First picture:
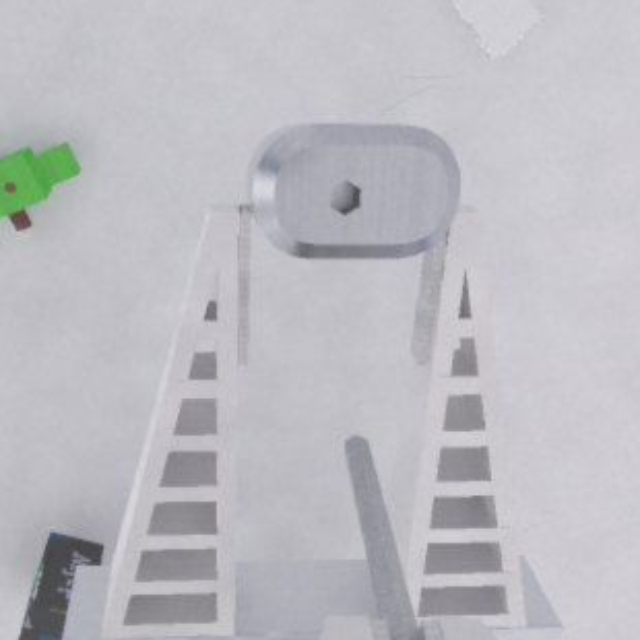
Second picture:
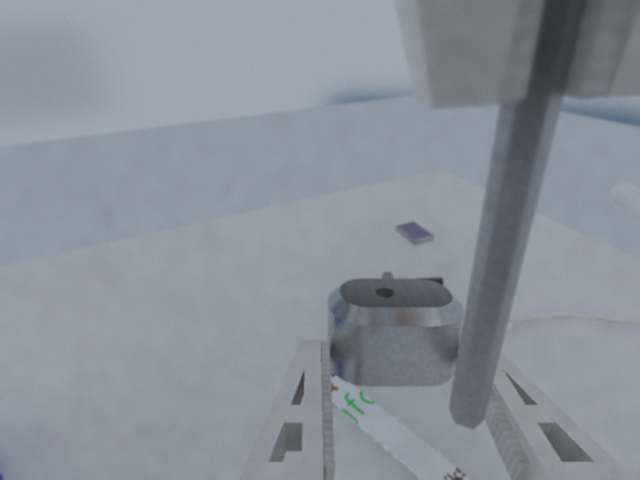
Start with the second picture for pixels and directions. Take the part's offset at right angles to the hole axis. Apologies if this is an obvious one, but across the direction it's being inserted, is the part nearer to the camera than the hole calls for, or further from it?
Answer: nearer
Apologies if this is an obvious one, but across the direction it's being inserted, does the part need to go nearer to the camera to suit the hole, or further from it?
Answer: further
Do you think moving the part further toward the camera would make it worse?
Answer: Yes
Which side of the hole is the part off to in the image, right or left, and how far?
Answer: Right, 13 mm
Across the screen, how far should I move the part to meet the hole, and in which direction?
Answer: 13 mm to the left
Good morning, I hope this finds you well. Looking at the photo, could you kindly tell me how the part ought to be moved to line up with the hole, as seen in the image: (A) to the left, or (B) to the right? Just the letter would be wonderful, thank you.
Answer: A
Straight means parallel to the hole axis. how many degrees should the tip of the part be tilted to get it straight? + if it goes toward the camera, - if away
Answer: +9°
